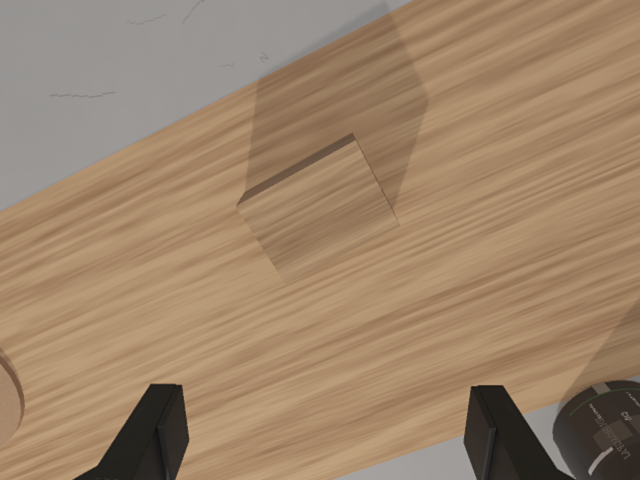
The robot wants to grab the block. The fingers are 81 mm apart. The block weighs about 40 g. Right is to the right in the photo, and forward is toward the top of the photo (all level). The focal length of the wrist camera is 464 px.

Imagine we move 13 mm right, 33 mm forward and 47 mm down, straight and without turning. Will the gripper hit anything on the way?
No

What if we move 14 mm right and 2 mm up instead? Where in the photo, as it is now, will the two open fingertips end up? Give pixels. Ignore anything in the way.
[234, 416] and [518, 418]
